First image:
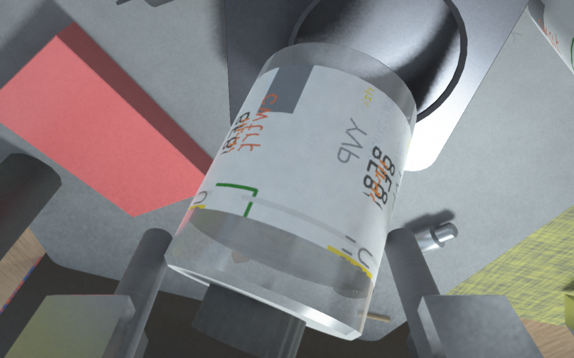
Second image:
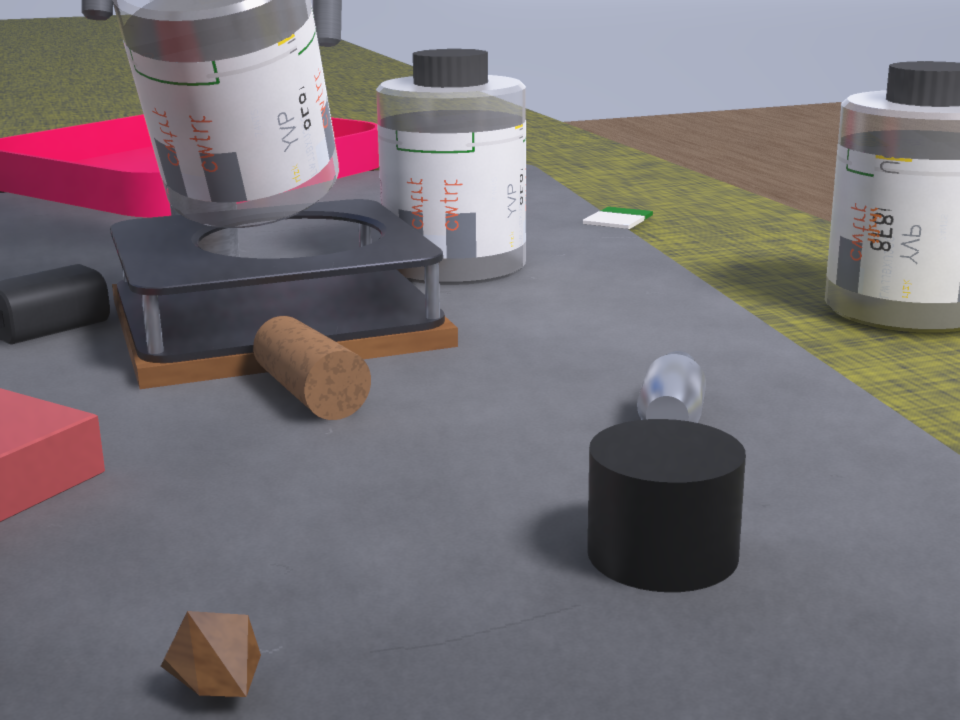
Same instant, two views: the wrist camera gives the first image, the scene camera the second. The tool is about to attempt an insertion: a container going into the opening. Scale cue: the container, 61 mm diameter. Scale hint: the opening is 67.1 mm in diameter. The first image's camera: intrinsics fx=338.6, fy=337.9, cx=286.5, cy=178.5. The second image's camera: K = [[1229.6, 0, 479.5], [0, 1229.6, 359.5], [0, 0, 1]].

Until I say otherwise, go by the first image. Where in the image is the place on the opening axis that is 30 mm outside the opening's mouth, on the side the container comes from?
[371, 111]
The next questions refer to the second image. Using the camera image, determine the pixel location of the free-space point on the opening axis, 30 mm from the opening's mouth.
[284, 151]
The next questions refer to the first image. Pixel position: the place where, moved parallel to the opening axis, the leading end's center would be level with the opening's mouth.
[338, 75]
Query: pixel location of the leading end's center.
[334, 103]
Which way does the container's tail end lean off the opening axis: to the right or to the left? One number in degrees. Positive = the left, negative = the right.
13
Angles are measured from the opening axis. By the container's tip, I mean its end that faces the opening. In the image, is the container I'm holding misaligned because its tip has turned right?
Yes
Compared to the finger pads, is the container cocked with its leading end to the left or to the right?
Right
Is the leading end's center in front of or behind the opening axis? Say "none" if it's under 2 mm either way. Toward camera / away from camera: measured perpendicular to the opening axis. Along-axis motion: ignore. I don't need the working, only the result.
Behind
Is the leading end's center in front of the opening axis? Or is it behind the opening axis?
Behind
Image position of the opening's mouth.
[371, 68]
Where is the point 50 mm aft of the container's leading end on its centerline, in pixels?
[289, 220]
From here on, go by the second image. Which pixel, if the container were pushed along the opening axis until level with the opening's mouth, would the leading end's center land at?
[258, 239]
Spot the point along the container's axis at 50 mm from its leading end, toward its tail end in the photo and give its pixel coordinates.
[225, 52]
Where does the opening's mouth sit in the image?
[290, 232]
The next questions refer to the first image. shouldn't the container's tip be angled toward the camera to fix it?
no
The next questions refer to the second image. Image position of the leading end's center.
[254, 182]
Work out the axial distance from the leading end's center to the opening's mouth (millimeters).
20.8 mm
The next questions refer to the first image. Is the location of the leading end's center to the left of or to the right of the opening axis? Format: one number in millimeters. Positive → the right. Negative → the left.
-13.5
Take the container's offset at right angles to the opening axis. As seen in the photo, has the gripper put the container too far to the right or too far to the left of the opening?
It has put it too far to the left.
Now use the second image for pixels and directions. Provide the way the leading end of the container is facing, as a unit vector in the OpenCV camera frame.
[0.07, 0.76, 0.64]
